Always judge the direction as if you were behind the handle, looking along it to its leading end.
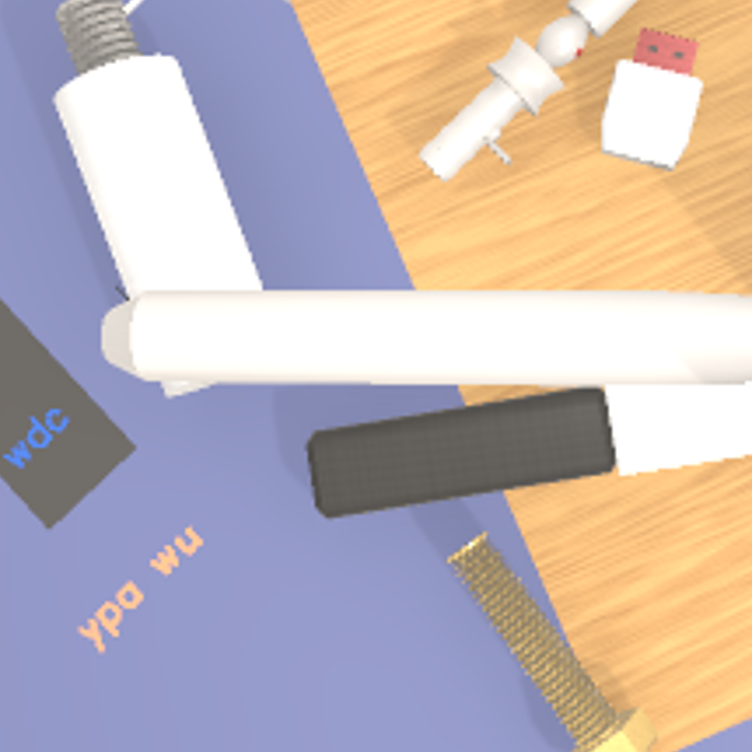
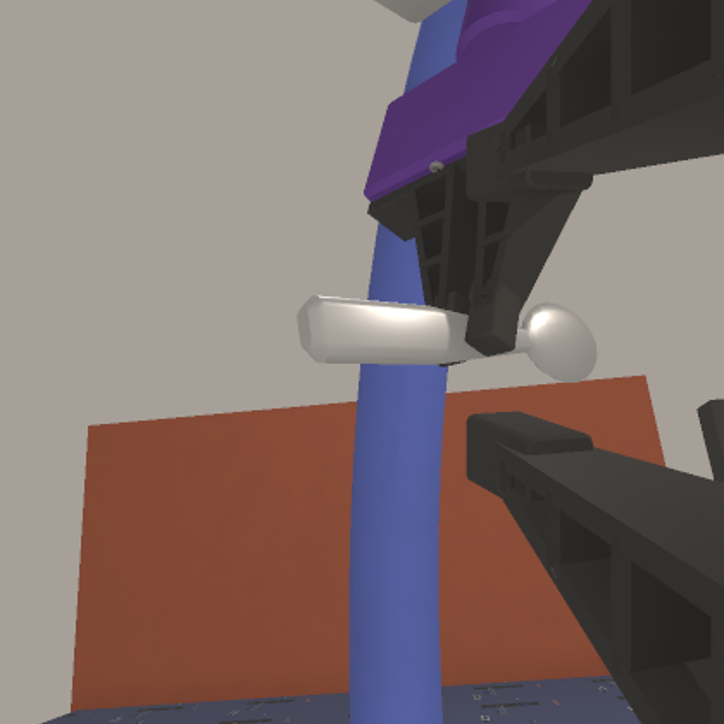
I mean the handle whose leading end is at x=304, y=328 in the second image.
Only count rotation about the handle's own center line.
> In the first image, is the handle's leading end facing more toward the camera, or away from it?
Away
